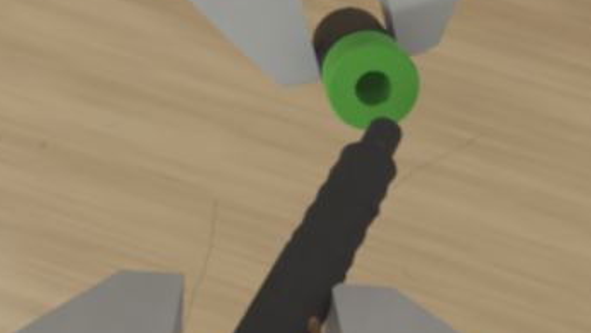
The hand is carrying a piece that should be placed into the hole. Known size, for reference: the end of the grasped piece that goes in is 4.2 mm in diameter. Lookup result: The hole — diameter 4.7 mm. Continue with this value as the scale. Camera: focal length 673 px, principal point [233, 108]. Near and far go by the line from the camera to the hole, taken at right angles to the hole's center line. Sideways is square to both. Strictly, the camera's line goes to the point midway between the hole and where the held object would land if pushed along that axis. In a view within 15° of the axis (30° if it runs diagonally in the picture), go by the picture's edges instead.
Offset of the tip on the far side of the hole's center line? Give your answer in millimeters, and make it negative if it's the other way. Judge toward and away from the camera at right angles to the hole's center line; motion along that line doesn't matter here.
2.5
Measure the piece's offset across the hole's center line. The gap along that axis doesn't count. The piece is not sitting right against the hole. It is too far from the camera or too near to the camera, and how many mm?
Too far from the camera, by 2.5 mm.
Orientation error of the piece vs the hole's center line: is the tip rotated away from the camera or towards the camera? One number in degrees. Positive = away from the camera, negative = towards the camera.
-5
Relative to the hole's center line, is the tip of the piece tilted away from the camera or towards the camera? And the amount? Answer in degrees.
5° towards
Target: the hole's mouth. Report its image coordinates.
[373, 88]
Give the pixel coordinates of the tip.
[386, 130]
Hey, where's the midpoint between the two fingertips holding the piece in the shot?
[254, 308]
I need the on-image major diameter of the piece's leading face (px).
35
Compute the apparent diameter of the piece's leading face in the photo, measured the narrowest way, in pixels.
25
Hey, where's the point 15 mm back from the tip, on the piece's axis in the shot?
[339, 217]
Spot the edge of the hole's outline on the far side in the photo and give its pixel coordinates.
[381, 103]
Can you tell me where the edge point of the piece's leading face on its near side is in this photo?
[378, 116]
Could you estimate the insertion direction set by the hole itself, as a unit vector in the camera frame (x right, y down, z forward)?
[0.03, -0.33, 0.94]
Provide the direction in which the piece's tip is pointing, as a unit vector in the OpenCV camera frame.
[0.48, -0.59, 0.66]
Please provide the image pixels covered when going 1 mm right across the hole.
7.9
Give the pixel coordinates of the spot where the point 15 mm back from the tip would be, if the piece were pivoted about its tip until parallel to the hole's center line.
[414, 185]
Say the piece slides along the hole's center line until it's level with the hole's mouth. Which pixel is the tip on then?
[374, 108]
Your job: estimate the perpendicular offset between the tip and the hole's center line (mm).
2.7
